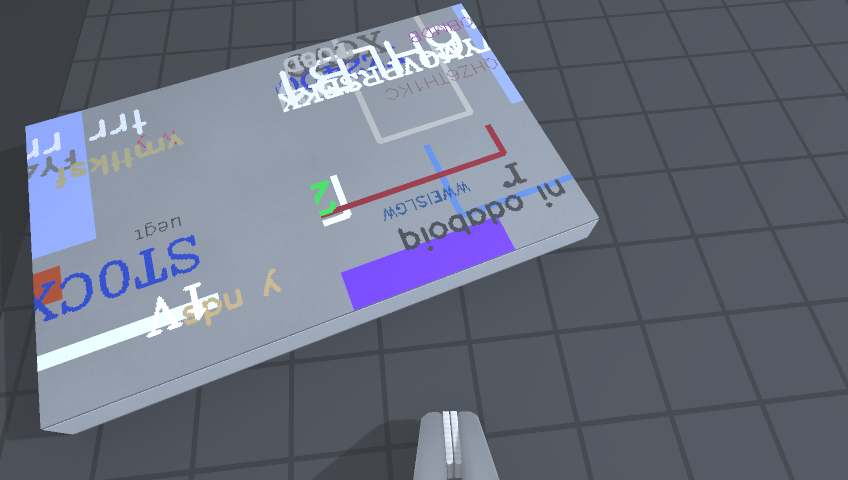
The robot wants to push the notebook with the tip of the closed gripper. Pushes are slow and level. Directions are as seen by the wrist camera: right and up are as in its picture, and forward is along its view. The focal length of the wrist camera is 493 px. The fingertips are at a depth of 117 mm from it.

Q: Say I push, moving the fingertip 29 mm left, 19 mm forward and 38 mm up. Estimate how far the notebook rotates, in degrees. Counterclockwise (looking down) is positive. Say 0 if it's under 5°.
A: 0

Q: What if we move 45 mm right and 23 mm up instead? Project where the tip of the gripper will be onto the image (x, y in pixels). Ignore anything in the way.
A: [640, 320]
